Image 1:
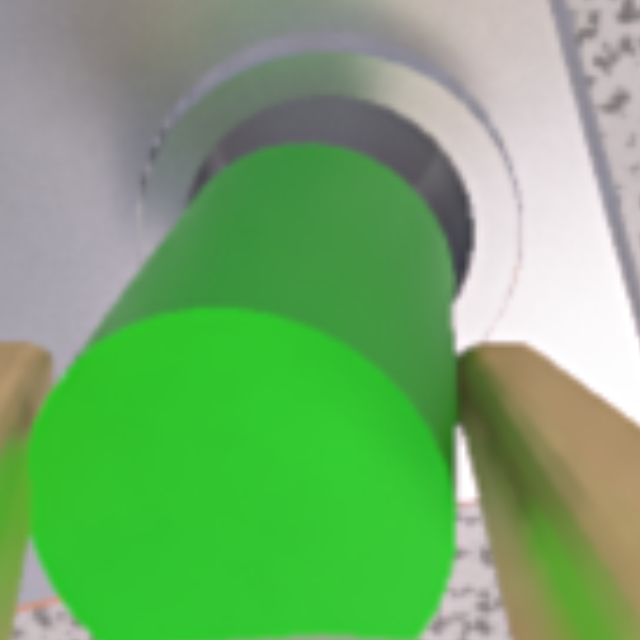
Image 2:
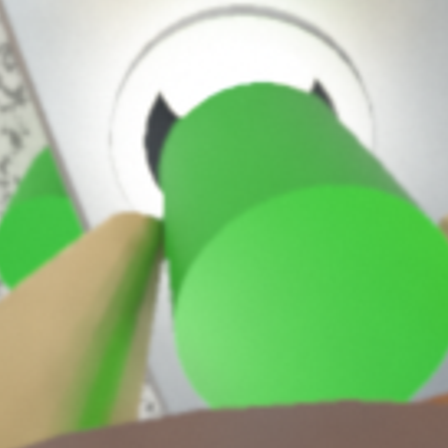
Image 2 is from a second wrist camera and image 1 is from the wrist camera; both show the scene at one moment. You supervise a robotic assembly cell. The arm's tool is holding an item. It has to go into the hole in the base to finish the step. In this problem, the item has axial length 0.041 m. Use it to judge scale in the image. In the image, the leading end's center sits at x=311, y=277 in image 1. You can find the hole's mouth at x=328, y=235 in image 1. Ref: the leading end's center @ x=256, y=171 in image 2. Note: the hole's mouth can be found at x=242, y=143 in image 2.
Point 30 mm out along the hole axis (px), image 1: x=329, y=372
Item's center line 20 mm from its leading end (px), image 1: x=280, y=374
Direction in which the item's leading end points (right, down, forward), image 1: [0.19, -0.24, 0.95]
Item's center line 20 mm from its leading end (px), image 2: x=283, y=233
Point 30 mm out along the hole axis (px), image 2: x=250, y=233
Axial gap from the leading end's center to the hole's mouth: 10.6 mm
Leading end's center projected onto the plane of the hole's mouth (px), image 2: x=253, y=142
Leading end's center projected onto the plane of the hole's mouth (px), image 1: x=312, y=235
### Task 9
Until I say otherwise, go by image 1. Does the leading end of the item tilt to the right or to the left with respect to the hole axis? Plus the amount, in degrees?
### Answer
7° right
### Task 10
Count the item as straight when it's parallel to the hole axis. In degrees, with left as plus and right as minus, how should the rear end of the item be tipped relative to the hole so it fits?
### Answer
-7°
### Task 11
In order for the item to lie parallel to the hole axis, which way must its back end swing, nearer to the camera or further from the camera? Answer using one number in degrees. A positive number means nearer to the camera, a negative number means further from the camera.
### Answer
0
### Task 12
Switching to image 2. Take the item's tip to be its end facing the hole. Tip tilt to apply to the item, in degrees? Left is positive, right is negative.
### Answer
-7°
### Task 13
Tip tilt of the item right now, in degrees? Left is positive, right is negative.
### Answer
+7°
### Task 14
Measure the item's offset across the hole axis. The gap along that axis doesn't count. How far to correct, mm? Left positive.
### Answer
1.6 mm
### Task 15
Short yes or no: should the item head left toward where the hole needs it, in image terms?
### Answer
Yes
